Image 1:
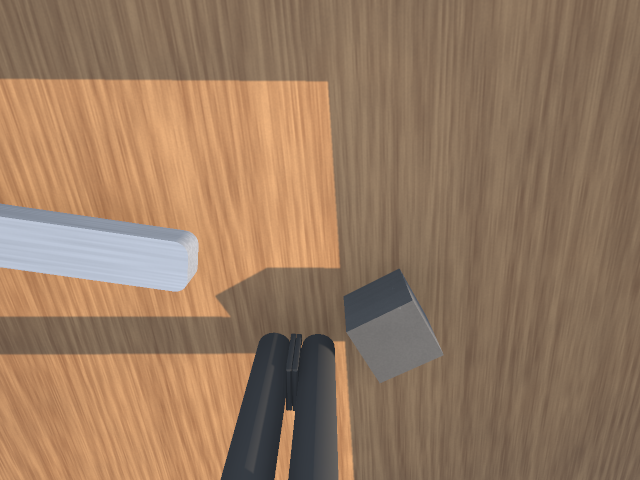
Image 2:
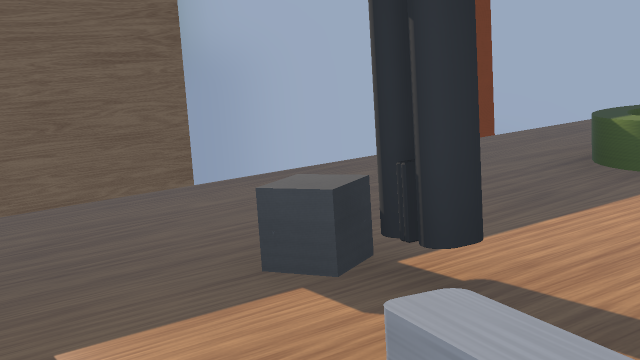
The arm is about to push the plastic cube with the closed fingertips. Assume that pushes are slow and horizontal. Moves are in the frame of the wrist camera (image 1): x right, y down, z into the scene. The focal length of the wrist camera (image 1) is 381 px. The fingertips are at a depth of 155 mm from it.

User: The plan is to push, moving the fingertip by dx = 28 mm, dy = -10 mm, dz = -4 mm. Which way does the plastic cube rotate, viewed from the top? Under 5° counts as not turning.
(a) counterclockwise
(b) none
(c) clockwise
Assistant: b
